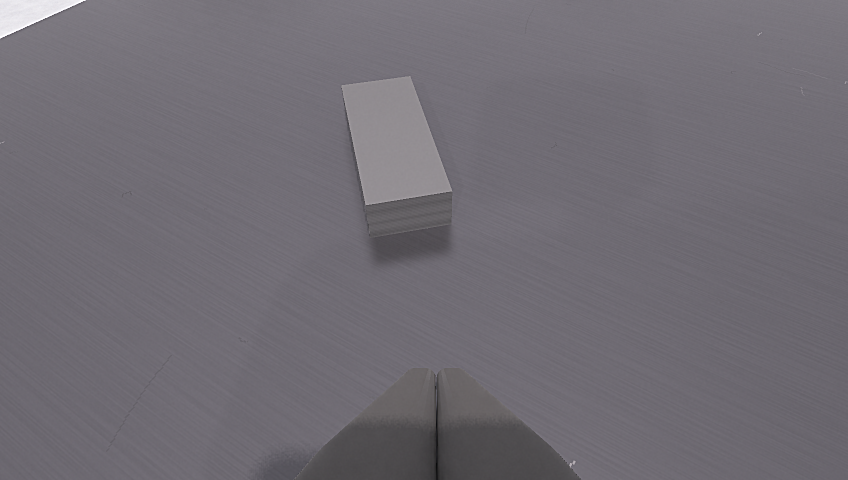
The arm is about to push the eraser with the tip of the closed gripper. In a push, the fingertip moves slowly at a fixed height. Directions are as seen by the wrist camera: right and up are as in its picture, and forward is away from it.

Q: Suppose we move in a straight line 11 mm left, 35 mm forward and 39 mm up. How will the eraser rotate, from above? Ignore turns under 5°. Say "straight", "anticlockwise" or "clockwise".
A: straight

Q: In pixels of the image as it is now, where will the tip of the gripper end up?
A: [392, 210]

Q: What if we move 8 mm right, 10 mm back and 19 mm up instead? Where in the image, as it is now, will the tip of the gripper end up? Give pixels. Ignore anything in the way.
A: [478, 299]

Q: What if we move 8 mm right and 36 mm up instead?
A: [474, 213]

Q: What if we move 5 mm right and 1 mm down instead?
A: [459, 396]
